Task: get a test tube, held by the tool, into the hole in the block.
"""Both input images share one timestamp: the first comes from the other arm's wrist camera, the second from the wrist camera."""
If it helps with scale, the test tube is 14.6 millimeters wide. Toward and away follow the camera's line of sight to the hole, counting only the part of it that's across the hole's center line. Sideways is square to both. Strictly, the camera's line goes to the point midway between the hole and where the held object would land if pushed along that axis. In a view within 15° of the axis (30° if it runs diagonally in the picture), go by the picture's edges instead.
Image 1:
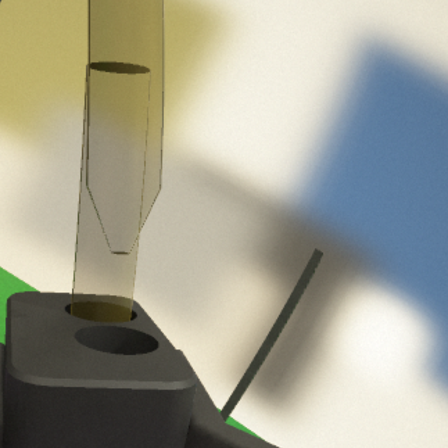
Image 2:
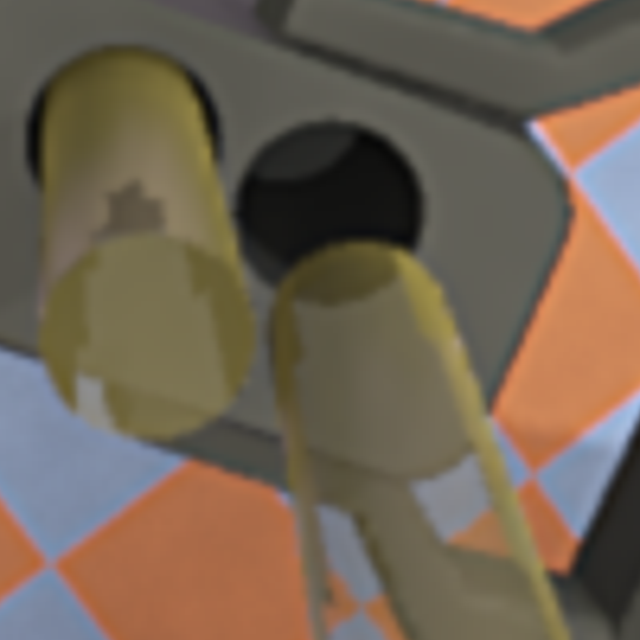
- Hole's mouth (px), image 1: (116,339)
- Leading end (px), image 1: (120,253)
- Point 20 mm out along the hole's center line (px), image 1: (126,242)
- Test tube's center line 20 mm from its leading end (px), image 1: (124,151)
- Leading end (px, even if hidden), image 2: (345,279)
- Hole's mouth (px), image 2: (329,213)
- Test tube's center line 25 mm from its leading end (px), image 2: (372,383)
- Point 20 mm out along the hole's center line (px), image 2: (354,276)
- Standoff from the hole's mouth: 17.8 mm
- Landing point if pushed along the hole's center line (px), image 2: (322,223)
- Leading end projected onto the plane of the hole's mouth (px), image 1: (111,338)
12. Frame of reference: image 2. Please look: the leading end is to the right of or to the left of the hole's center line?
Left
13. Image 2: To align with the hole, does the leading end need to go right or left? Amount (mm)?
Right, 0.9 mm
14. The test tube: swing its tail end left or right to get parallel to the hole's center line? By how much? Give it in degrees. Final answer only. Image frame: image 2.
Right, 2°
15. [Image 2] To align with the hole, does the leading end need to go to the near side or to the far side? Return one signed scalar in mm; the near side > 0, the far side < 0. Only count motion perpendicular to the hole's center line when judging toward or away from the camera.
0.6
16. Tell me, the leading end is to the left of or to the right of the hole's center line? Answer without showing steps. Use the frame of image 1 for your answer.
Left
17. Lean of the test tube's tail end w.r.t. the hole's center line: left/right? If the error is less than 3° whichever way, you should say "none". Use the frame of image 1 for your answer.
none
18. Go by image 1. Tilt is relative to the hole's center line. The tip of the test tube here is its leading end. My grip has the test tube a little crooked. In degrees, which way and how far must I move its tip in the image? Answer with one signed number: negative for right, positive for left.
2°
